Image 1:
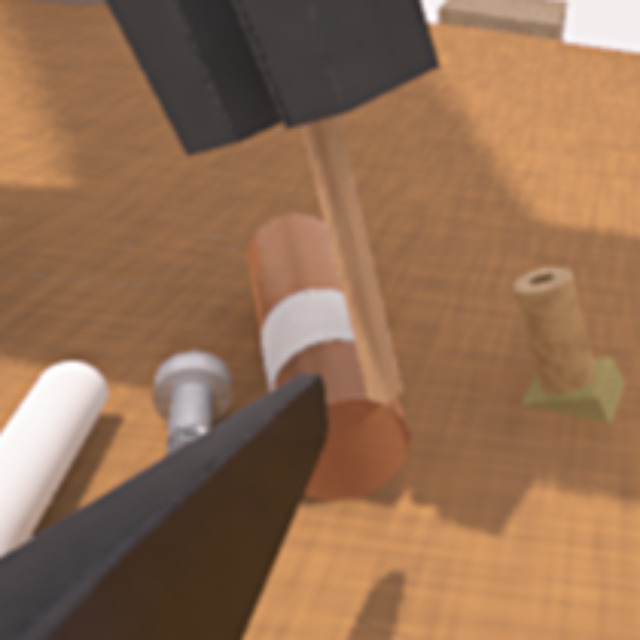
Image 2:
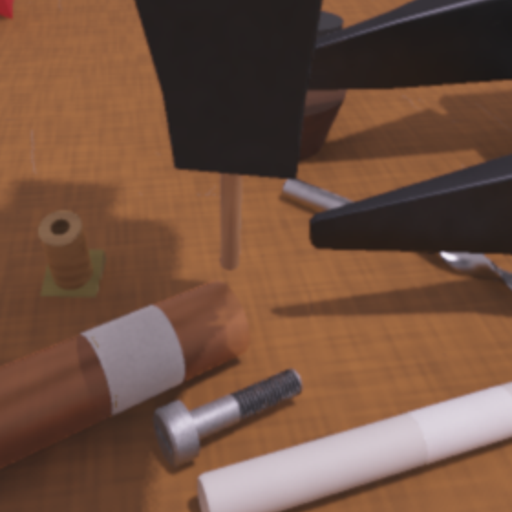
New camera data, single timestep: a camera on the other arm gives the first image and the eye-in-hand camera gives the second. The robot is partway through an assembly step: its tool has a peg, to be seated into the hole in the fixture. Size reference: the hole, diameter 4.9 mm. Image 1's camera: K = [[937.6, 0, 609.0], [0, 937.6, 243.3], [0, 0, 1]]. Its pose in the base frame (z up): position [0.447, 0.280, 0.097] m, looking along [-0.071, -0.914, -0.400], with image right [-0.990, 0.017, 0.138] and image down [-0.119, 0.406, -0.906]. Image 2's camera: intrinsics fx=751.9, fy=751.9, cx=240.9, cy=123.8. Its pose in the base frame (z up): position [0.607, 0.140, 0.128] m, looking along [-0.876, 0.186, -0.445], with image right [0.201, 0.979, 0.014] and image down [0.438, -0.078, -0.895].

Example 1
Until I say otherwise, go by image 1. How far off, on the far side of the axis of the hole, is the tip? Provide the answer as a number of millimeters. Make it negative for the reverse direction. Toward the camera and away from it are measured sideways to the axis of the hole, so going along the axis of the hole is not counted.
-33.2
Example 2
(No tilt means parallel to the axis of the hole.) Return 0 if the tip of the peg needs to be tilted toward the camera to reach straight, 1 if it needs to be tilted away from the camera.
0
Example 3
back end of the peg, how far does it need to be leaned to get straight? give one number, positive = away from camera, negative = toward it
+3.0°
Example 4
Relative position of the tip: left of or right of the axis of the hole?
Left
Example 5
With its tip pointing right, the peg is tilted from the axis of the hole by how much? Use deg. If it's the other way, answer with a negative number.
-4.7
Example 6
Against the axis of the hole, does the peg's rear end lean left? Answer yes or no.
No
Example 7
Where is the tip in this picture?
[385, 392]
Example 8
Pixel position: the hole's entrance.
[541, 278]
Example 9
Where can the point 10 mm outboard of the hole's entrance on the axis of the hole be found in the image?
[528, 227]
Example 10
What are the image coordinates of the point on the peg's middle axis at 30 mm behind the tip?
[336, 190]
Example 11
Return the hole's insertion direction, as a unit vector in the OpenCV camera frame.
[0.21, 0.92, 0.33]
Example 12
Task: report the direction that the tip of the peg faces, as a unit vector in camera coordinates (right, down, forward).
[0.12, 0.92, 0.37]
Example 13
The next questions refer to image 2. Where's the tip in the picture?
[229, 262]
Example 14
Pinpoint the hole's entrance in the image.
[60, 227]
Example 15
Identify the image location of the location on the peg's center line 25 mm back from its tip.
[231, 188]
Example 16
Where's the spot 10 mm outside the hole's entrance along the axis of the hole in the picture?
[53, 202]
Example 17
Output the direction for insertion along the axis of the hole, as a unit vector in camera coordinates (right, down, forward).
[-0.01, 0.68, 0.73]
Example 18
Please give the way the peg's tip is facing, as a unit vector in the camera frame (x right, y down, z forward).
[-0.02, 0.75, 0.66]
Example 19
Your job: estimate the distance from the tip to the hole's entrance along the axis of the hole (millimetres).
2.9 mm
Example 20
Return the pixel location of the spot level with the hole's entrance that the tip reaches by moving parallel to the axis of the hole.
[229, 269]
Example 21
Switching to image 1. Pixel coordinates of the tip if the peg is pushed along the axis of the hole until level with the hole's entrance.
[390, 410]
